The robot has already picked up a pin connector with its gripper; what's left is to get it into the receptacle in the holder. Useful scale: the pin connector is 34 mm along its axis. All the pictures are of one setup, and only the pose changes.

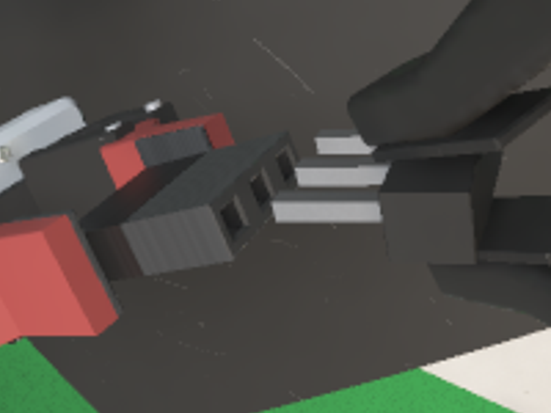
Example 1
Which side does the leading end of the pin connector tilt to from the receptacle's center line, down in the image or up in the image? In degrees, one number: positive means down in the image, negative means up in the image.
-11
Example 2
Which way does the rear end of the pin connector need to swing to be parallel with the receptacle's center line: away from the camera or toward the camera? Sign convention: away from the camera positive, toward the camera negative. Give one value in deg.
-7
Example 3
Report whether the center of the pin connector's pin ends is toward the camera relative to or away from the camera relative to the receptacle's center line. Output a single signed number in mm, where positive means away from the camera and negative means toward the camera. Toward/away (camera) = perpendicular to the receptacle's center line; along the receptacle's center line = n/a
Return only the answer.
-4
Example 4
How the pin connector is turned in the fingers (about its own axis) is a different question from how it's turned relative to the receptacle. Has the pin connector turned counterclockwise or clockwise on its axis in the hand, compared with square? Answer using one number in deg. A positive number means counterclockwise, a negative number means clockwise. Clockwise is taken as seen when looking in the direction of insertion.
6
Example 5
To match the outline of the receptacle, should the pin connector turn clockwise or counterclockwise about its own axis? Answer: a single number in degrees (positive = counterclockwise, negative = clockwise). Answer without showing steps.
-5
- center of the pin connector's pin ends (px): (299, 171)
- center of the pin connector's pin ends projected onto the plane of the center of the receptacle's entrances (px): (250, 183)

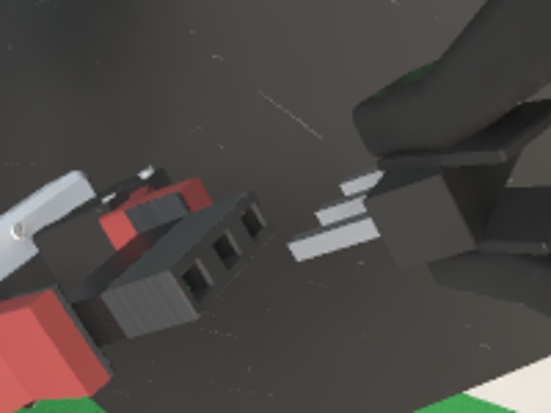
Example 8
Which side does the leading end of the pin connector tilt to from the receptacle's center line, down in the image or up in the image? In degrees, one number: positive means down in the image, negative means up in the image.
0
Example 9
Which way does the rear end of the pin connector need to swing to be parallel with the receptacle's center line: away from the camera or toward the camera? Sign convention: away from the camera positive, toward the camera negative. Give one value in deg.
0
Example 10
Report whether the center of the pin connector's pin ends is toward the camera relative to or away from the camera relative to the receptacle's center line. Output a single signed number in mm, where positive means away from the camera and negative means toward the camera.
0
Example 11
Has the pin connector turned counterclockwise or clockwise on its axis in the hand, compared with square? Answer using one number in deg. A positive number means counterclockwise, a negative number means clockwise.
0
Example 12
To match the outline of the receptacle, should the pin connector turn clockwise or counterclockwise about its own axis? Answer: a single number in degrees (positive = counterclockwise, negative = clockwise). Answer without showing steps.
0
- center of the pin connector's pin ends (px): (323, 216)
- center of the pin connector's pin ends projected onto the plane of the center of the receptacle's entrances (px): (227, 249)

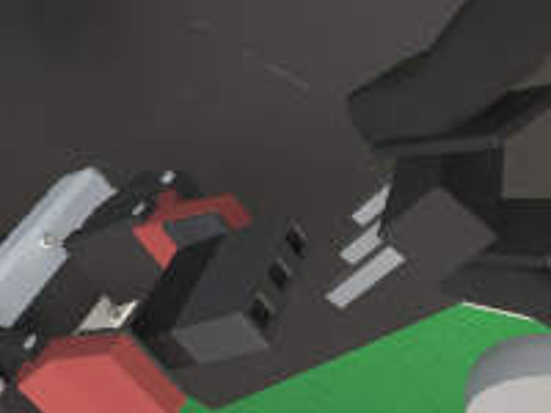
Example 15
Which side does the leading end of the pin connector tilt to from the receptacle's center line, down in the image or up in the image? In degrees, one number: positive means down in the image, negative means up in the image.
18
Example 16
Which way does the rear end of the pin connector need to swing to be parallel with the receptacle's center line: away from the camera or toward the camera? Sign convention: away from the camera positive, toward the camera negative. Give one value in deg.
6
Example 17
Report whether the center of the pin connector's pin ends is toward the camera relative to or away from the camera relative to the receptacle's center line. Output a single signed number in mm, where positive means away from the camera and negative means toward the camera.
-16
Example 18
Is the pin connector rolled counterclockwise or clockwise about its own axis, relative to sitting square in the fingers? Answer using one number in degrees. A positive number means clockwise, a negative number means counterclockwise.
-12
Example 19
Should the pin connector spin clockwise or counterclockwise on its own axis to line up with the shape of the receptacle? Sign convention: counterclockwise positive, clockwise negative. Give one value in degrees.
0
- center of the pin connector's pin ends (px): (348, 254)
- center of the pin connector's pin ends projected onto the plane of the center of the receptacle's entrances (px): (235, 288)

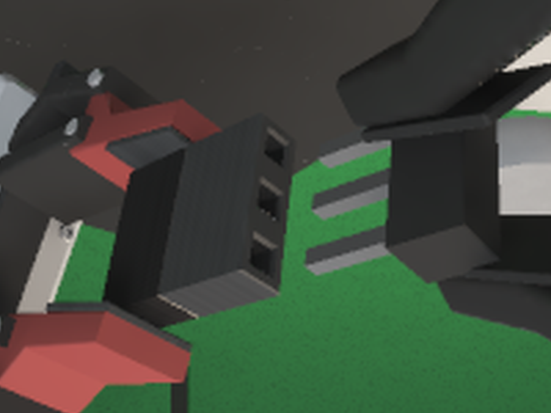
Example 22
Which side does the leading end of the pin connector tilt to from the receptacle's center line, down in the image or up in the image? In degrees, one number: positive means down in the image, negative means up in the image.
0
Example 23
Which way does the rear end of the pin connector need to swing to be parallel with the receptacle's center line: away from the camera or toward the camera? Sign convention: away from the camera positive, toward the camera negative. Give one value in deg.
0
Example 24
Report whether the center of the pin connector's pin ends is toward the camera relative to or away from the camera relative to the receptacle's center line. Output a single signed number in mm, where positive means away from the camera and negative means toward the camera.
3
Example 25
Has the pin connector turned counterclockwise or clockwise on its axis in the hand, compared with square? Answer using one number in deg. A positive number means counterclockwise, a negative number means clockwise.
31
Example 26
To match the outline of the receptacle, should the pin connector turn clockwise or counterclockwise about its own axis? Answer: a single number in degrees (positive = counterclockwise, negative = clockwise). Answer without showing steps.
2
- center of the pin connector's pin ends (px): (318, 207)
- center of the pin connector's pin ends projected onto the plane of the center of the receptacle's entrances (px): (287, 217)
